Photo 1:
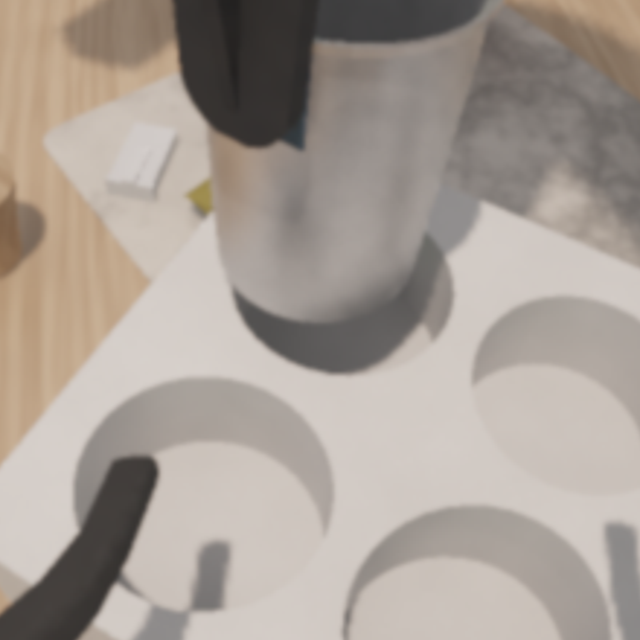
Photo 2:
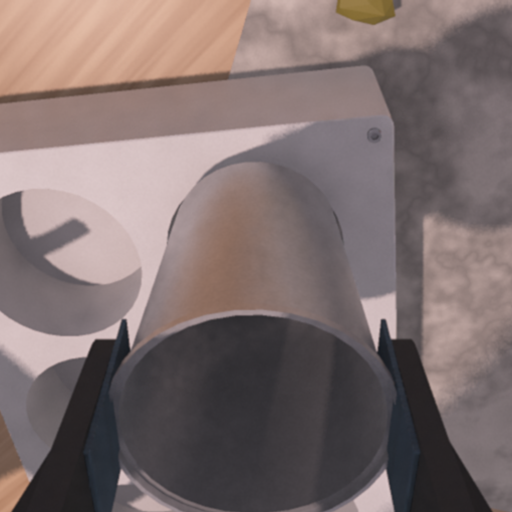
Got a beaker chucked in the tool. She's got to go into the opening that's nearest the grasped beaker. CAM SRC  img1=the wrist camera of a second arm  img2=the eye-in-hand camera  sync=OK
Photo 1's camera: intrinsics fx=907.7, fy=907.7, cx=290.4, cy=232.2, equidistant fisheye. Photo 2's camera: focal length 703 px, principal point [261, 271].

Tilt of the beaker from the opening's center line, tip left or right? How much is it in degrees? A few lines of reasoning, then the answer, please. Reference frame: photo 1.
Tip at [316, 242]
50 mm back along its center line: [333, 78]
If it were straight, that would be at [330, 80]
The difference has a component of 2.6 px right
At about 4.98 px/mm, that's 2.6 / 4.98 = 0.5 mm
Its rear end leans asin(0.5 / 50) = 1° that way, so its tip points left
Answer: 1° left
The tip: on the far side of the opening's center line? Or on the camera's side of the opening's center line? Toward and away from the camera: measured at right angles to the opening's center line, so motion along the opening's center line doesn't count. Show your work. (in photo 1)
Photo 1: tip at [316, 242], opening at [343, 280]
Photo 2: tip at [255, 237], opening at [255, 250]
Let g be the gap along the axis, d the offset away from photo 1's camera, and s the offset to the right in photo 1
s ≈ -7.4 mm
In photo 1 it looks 8.1 mm out along the axis: 0.62 g + 0.78 d + 0.02 s = 8.1
In photo 2 it looks -3.8 mm out along the axis: 0.5 g - 0.46 d + 0.73 s = -3.8
Solving: g = 7.5 mm, d = 4.6 mm
Answer: far side
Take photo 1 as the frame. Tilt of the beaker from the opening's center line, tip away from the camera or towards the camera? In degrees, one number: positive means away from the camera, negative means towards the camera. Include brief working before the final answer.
Tip at [316, 242]
50 mm back along its center line: [333, 78]
If it were straight, that would be at [330, 80]
The difference has a component of 3.1 px away from the camera
At about 3.13 px/mm, that's 3.1 / 3.13 = 1.0 mm
Its rear end leans asin(1.0 / 50) = 1° that way, so its tip points towards the camera
Answer: -1
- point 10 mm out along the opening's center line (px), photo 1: [346, 253]
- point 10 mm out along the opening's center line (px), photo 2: [254, 267]
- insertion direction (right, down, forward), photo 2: [0.02, -0.53, 0.85]
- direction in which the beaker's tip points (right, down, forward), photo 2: [0.00, -0.53, 0.85]
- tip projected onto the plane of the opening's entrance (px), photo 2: [256, 225]
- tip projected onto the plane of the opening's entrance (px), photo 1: [314, 262]
